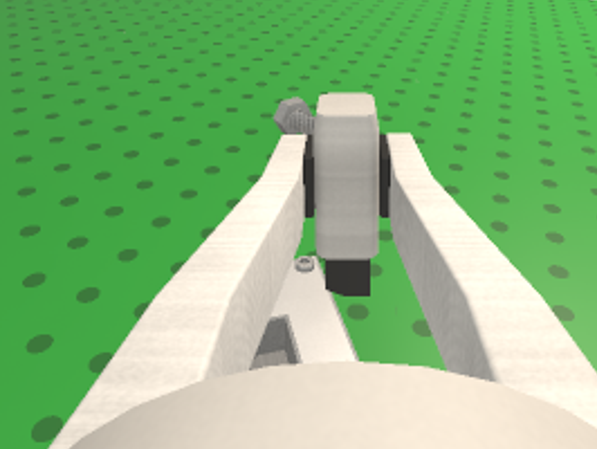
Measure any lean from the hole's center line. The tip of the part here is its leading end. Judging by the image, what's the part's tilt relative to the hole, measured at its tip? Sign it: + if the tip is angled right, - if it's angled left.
3°

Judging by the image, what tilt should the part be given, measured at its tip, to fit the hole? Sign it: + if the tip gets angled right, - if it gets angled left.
-3°

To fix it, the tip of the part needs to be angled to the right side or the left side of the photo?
It needs to be angled to the left side.

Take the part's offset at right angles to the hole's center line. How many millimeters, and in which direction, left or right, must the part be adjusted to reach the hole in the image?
21.4 mm, left

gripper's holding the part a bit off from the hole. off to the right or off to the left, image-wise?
to the right

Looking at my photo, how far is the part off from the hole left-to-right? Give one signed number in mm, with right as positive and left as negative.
+21.4 mm

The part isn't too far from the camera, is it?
Yes, it is.

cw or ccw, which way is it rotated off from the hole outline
cw

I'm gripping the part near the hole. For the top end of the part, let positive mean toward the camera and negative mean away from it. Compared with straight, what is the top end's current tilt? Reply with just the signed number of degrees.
-6

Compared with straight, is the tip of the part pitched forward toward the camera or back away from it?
The tip is pitched forward toward the camera.
